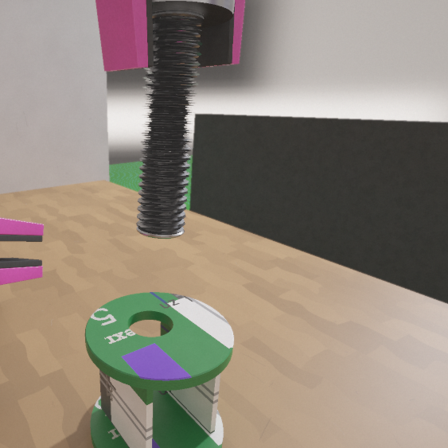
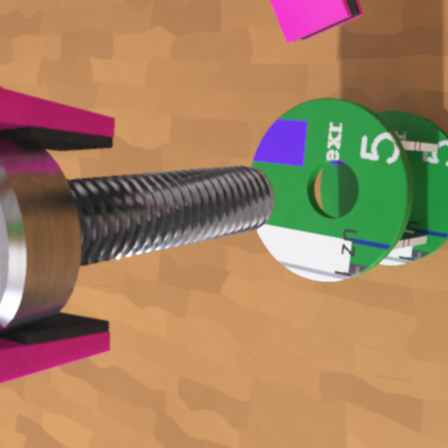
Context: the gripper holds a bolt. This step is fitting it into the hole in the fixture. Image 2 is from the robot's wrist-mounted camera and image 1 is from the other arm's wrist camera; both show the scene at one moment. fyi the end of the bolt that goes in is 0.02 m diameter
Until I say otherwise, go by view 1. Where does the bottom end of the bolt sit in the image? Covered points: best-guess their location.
(159, 231)
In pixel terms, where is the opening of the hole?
(150, 323)
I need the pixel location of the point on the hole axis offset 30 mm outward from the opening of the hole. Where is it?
(151, 262)
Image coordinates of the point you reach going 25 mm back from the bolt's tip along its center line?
(164, 169)
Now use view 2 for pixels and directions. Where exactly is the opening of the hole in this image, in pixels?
(332, 189)
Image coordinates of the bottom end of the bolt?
(249, 197)
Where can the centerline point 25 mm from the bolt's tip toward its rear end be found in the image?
(192, 206)
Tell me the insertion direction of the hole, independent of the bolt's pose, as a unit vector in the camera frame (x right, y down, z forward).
[0.61, -0.04, 0.79]
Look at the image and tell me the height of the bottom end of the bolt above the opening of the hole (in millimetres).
44
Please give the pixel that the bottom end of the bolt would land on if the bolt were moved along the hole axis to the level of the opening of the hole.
(325, 194)
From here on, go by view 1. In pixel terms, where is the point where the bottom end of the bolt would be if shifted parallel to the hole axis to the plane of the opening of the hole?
(157, 324)
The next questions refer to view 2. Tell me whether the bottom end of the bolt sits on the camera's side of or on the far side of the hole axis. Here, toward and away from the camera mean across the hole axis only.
Far side
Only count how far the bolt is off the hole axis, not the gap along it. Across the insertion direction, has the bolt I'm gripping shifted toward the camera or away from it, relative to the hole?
It has shifted away from the camera.
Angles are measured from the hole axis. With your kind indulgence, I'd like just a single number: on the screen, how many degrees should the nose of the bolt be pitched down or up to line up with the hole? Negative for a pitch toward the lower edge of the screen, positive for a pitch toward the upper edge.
-4°
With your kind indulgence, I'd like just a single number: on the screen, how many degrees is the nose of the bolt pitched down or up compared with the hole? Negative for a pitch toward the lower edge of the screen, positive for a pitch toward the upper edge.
+4°
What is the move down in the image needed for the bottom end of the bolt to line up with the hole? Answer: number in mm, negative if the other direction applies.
-2
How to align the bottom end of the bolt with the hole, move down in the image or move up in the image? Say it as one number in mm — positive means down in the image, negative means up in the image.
-2
